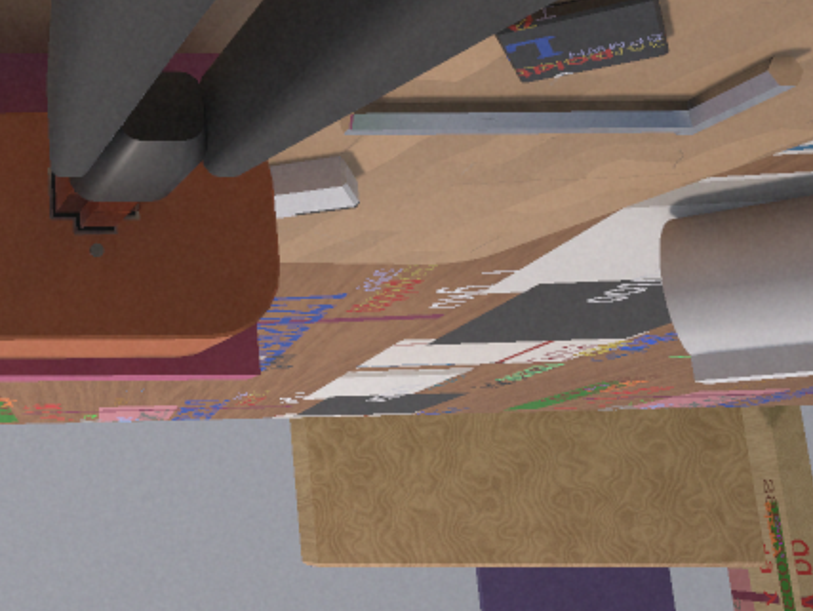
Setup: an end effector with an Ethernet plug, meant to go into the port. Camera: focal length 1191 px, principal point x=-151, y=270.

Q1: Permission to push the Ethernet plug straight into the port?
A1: Yes. It's lined up and straight, so slide it straight in.
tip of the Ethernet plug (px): x=95, y=189
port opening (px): x=93, y=193
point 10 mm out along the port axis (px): x=109, y=172
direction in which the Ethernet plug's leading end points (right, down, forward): [-0.01, 0.21, 0.98]
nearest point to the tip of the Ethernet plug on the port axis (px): x=95, y=190
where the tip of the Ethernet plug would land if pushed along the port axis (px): x=93, y=192
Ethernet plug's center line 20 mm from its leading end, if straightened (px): x=129, y=146
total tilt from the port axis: 0°
